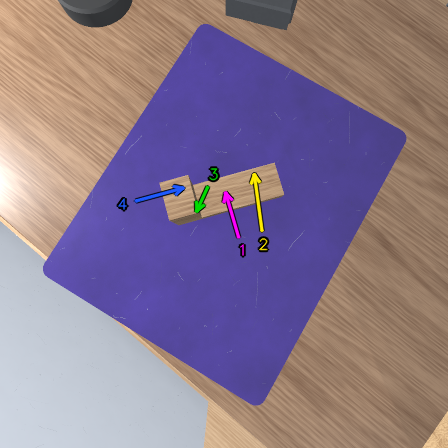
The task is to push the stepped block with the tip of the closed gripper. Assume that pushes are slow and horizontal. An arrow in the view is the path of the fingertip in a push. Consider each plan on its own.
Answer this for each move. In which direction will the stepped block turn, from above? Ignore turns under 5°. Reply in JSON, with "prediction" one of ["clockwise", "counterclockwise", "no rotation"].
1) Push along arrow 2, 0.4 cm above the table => {"prediction": "counterclockwise"}
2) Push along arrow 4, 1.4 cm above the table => {"prediction": "clockwise"}
